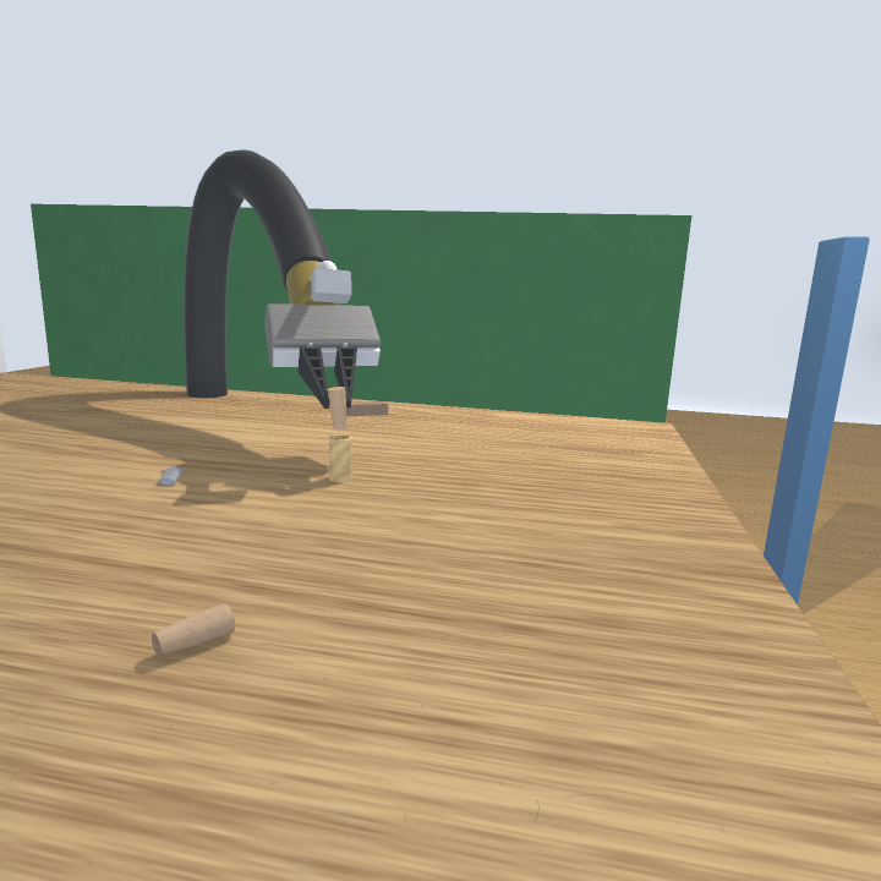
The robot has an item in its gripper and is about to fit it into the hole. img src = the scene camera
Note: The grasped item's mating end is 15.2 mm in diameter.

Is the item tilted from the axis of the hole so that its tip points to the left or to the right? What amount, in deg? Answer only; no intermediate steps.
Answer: Right, 6 degrees
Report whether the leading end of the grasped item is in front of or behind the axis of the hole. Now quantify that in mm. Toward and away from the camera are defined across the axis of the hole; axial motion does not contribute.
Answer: Can't tell exactly from this view: somewhere between 10 mm in front and 10 mm behind. I'd look again from closer, or from another side.
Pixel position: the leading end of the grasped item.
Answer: [340, 428]
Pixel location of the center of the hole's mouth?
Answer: [340, 437]
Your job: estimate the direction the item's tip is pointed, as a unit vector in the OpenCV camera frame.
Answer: [0.06, 0.96, 0.28]
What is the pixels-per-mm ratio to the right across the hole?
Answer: 1.1
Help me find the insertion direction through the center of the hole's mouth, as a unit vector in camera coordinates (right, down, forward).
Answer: [-0.04, 0.97, 0.25]
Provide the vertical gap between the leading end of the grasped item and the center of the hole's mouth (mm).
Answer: 9 mm
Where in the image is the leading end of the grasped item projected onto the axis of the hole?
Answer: [340, 428]
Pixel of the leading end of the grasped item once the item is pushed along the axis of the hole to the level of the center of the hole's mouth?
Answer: [340, 437]
